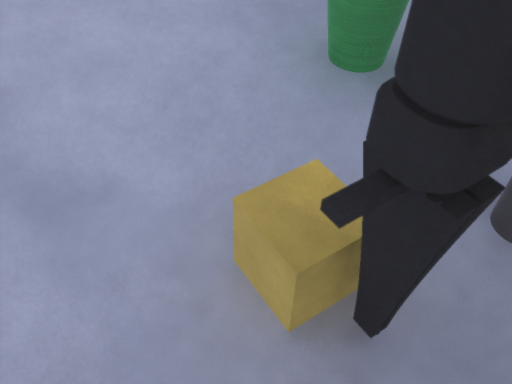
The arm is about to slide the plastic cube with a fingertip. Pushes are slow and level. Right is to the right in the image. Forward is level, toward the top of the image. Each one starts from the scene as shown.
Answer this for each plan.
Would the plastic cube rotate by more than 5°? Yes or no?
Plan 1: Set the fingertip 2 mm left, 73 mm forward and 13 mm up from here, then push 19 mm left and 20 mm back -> No
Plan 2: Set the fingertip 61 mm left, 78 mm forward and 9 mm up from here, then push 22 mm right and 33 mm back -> No
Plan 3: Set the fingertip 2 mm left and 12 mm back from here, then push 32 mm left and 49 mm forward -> No
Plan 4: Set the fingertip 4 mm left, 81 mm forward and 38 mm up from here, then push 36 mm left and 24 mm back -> Yes
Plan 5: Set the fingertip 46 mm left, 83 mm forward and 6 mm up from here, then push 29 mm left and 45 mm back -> Yes
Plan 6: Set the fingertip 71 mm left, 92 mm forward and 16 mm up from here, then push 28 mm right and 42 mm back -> No
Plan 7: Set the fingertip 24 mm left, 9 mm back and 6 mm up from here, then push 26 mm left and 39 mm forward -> Yes
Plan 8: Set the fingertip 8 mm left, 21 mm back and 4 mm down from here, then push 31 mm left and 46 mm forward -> Yes
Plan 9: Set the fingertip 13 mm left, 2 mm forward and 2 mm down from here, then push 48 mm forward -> Yes
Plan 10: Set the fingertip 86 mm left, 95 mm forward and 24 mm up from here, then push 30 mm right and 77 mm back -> Yes
